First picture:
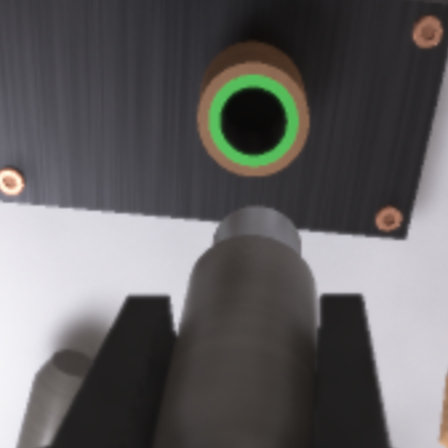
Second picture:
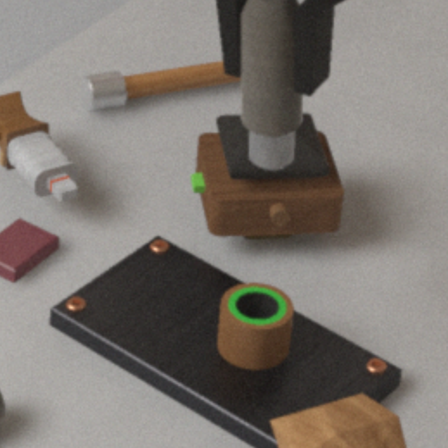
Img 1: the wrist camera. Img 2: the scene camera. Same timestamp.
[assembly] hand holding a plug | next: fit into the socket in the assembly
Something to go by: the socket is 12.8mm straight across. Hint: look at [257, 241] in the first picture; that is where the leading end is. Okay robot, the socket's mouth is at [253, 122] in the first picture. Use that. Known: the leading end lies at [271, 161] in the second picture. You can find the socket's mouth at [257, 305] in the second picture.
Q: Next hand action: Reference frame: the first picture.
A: Tilt the plug's rear end 3.9° to the right, pivoting on its leading end. Then guide it straight in.
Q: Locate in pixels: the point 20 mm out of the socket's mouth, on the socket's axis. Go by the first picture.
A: [255, 160]
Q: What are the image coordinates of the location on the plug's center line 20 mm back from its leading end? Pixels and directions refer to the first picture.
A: [249, 319]
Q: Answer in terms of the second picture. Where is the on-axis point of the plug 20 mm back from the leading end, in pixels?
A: [272, 100]
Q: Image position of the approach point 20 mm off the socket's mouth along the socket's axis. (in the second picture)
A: [262, 250]
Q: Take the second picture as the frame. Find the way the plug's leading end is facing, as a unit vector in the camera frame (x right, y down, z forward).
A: [0.00, 0.85, 0.52]
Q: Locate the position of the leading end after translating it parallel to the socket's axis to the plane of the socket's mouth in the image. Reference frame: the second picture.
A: [257, 305]
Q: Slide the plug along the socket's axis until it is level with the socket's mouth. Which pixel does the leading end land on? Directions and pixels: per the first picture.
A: [253, 122]
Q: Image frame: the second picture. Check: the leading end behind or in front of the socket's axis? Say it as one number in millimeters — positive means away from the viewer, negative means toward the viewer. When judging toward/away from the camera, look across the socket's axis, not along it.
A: 0.1
